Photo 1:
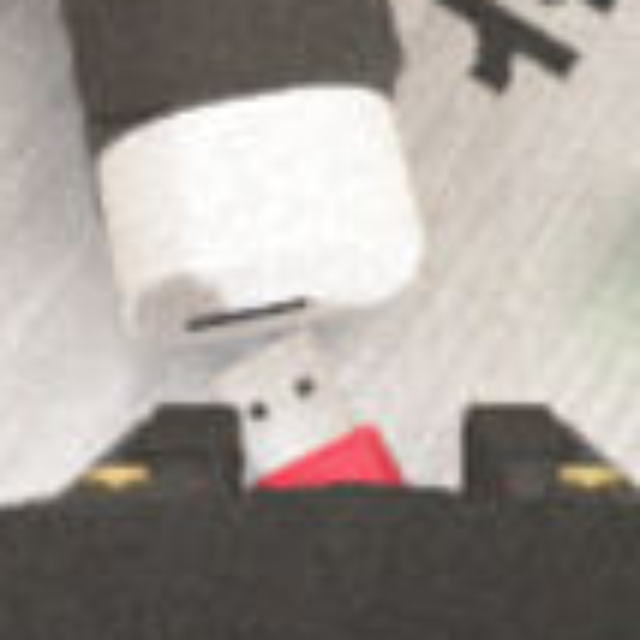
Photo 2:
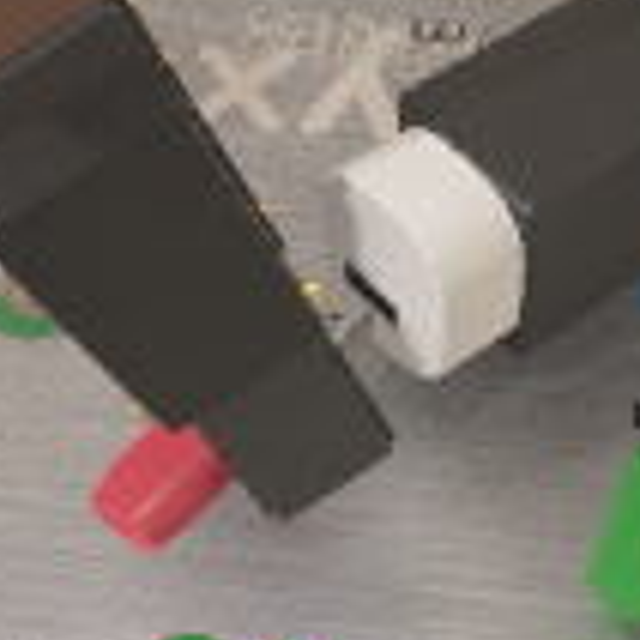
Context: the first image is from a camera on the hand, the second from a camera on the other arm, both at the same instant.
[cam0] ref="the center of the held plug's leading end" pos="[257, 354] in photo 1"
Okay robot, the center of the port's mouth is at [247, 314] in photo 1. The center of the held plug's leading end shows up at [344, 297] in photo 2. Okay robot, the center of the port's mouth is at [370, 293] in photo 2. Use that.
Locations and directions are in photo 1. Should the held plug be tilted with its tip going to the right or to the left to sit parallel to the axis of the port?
Right
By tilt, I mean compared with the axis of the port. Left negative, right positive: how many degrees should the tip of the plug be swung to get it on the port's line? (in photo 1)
14°
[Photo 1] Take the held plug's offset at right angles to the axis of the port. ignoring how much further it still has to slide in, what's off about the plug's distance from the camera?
it's too close
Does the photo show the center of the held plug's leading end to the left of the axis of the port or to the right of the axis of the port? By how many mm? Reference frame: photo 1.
Right, 0.2 mm
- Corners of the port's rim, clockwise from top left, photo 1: [189, 320], [306, 296], [303, 307], [188, 331]
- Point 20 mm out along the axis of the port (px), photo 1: [287, 497]
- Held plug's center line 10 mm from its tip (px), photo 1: [301, 439]
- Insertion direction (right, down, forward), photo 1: [-0.23, -0.93, 0.30]
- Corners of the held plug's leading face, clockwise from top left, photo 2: [312, 272], [373, 303], [375, 322], [315, 291]
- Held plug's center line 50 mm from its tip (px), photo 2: [133, 512]
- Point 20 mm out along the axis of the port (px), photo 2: [269, 356]
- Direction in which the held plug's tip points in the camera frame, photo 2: [0.61, -0.61, 0.50]
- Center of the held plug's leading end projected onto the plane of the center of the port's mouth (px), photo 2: [370, 281]
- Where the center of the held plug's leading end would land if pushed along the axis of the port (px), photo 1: [247, 307]
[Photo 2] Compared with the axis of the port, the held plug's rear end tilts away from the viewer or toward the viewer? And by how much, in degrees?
Toward, 8°
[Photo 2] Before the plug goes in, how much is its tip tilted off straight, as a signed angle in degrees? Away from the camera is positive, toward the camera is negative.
+8°
